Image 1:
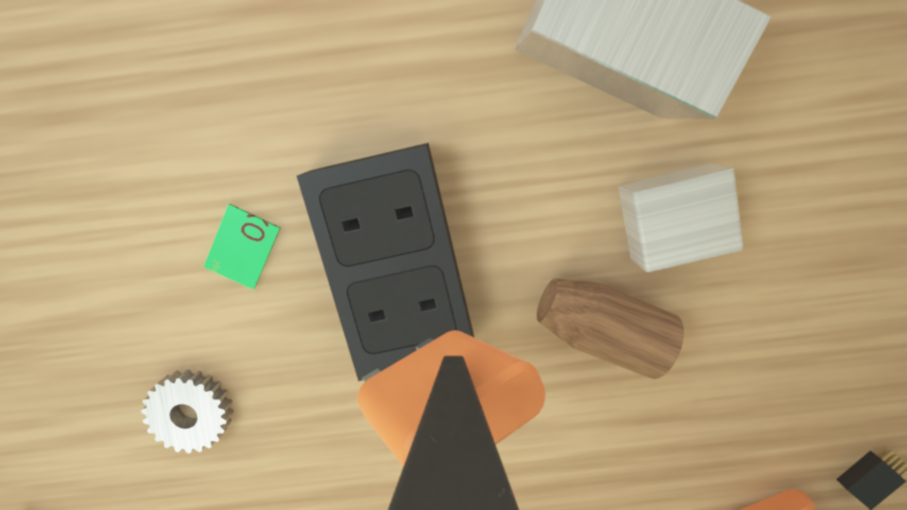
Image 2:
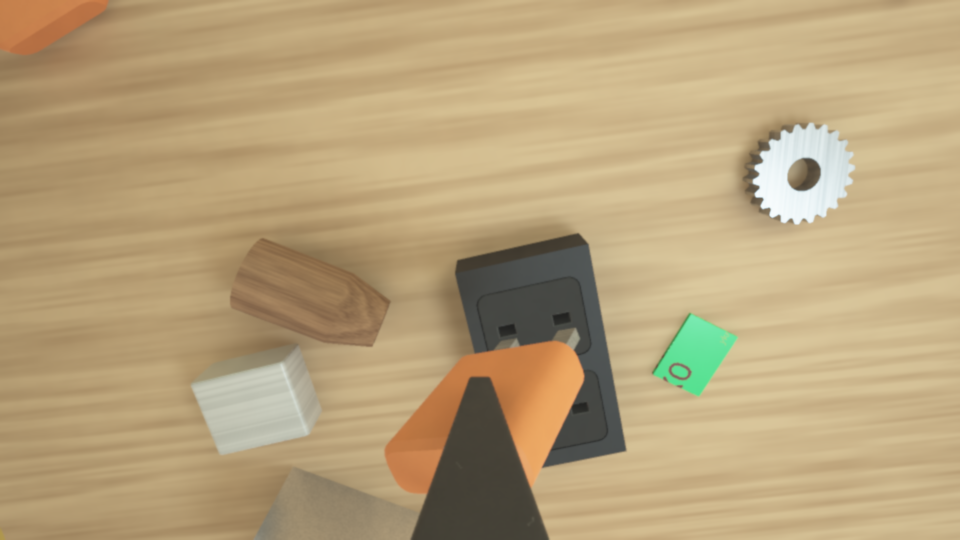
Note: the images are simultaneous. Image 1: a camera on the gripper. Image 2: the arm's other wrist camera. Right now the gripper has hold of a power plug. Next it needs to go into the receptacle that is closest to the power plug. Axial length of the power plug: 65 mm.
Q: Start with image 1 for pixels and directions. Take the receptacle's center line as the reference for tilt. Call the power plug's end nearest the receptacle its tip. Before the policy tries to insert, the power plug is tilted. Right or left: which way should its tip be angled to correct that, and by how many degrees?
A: Right, 21 degrees
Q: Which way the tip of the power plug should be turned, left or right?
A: It should be turned to the right.
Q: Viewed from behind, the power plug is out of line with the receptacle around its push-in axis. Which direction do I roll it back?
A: Clockwise
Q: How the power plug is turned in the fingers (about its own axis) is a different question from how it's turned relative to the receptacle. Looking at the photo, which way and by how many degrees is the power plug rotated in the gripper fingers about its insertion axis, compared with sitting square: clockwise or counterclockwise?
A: counterclockwise, 20°
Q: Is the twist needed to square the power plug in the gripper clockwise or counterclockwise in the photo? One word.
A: clockwise
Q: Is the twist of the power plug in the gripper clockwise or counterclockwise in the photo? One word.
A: counterclockwise
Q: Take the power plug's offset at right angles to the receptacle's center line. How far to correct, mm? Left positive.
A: 3 mm
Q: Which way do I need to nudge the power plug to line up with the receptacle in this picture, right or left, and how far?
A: Left, 3 mm
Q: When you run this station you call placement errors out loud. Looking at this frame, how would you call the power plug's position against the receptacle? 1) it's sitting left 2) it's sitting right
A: 2
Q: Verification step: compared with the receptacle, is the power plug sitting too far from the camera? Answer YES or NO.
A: YES
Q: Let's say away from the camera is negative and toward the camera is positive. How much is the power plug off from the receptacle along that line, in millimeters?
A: -7 mm
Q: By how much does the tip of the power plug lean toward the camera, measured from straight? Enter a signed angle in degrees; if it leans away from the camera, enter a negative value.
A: -16°
